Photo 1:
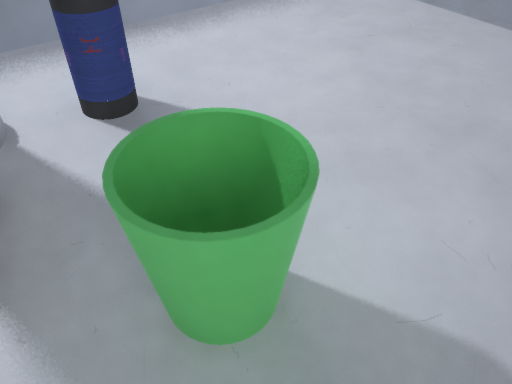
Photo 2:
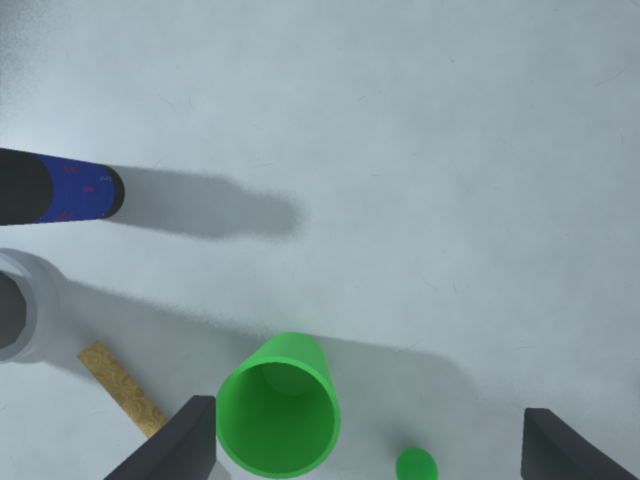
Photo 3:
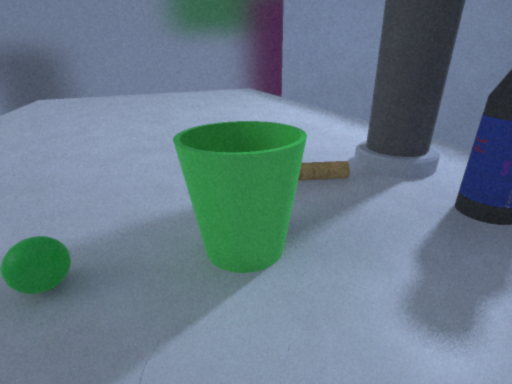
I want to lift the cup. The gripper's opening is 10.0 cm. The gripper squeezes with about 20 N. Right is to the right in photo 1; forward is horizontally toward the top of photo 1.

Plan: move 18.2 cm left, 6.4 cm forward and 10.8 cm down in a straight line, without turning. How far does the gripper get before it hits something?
All the way
